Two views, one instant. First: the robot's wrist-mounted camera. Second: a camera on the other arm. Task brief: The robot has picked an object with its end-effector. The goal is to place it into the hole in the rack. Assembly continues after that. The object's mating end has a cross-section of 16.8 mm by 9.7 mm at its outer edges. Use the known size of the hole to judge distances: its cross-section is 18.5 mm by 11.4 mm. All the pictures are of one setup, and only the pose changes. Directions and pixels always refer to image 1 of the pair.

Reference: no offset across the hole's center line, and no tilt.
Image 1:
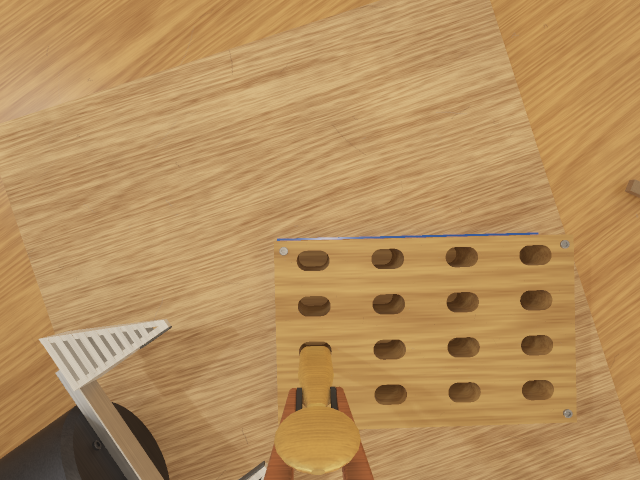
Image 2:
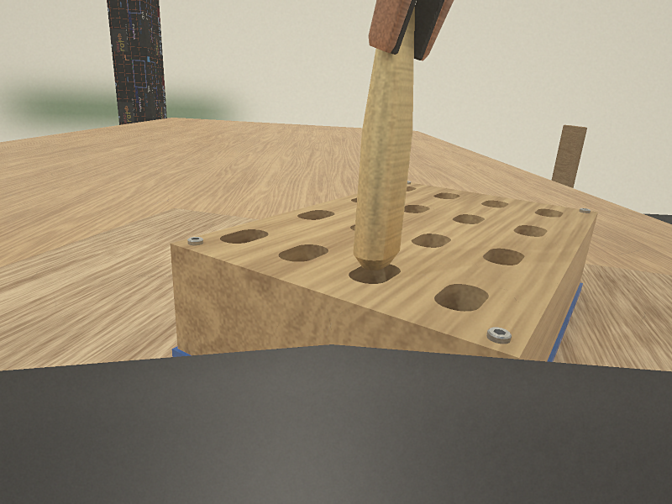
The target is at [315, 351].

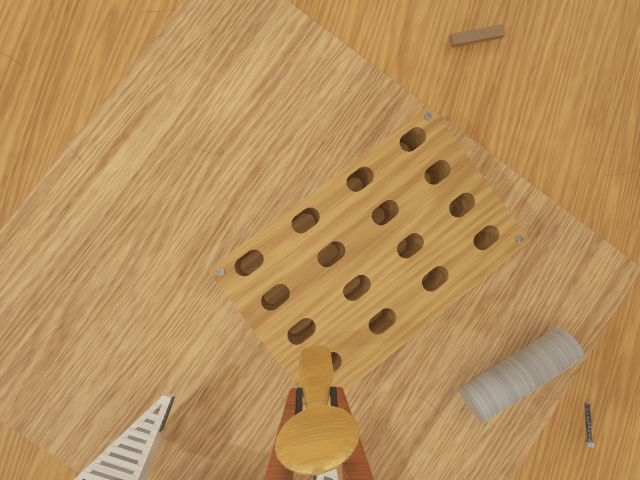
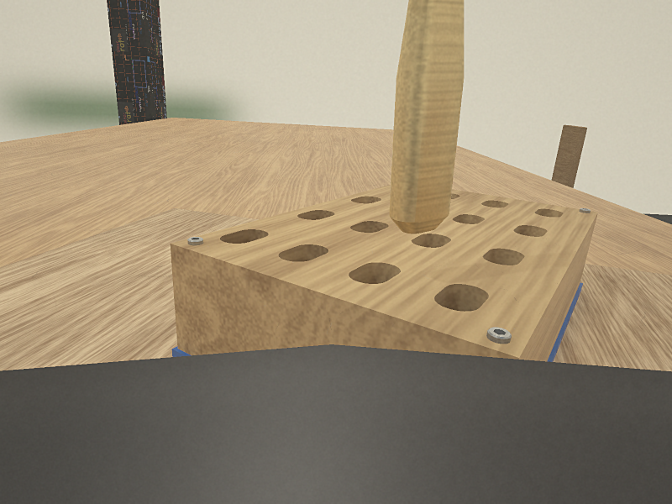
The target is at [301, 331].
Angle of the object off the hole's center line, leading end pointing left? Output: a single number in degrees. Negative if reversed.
-4
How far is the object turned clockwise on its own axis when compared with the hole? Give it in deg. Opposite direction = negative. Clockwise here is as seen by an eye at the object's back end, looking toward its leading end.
+27
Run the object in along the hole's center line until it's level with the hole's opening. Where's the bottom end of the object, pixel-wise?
[313, 346]
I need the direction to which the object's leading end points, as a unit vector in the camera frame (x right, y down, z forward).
[-0.02, -0.01, 1.00]

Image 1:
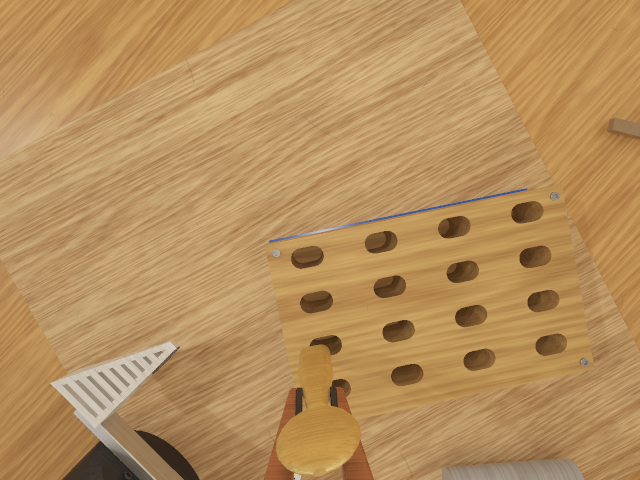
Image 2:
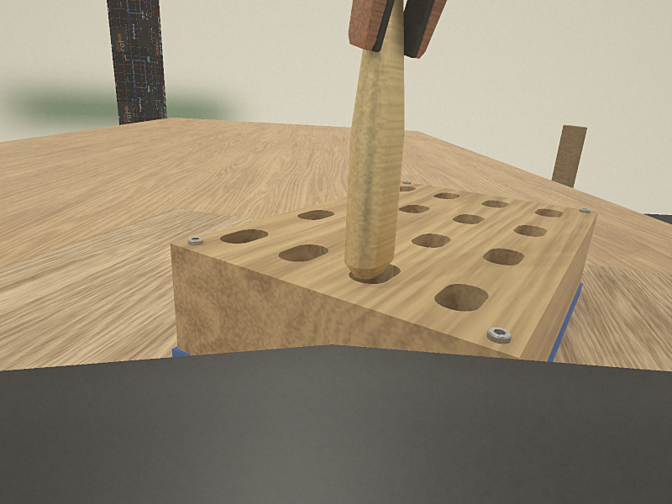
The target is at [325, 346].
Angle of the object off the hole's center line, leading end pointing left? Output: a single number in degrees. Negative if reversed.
0
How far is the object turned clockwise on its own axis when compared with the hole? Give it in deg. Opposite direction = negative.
+1
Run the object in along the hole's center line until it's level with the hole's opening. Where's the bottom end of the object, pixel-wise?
[314, 351]
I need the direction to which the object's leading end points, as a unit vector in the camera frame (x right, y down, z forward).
[-0.03, -0.01, 1.00]

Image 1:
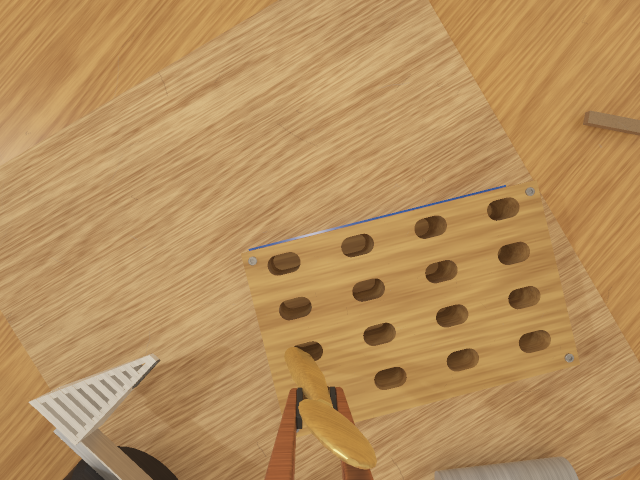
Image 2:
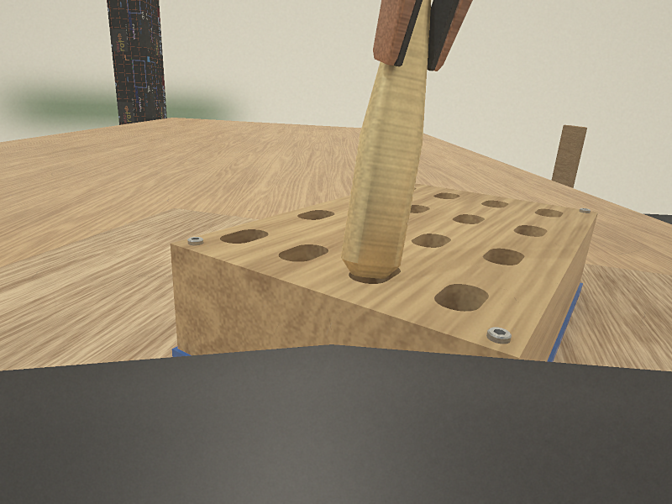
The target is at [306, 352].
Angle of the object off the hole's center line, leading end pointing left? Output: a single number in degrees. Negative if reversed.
+9
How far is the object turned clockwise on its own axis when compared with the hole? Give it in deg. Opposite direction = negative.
+44
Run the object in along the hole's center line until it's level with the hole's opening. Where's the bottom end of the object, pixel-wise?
[297, 356]
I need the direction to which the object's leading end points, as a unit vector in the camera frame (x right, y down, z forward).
[-0.19, 0.03, 0.98]

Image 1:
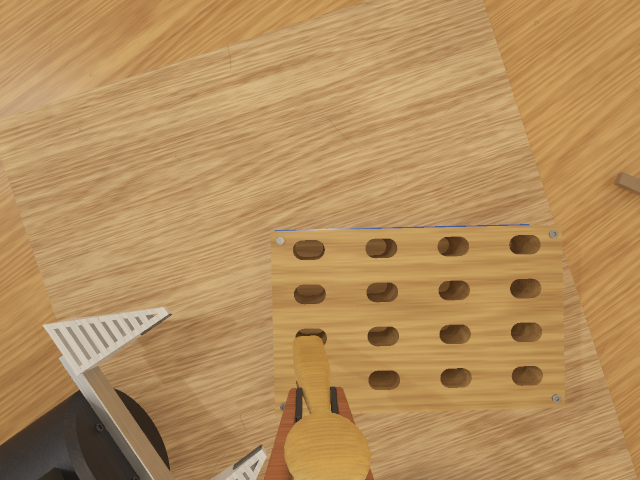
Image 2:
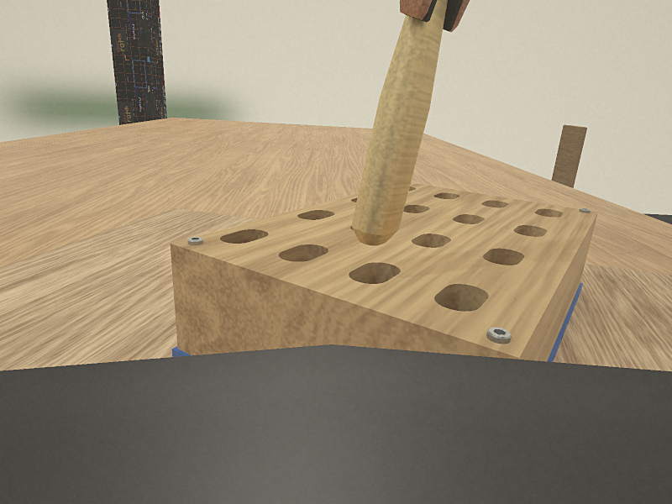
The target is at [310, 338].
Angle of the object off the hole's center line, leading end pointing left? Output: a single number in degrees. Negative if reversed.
+5
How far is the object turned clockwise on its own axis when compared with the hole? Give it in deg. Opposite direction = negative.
0
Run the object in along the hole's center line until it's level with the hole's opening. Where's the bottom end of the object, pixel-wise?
[307, 337]
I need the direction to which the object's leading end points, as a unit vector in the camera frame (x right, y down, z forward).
[-0.10, -0.13, 0.99]
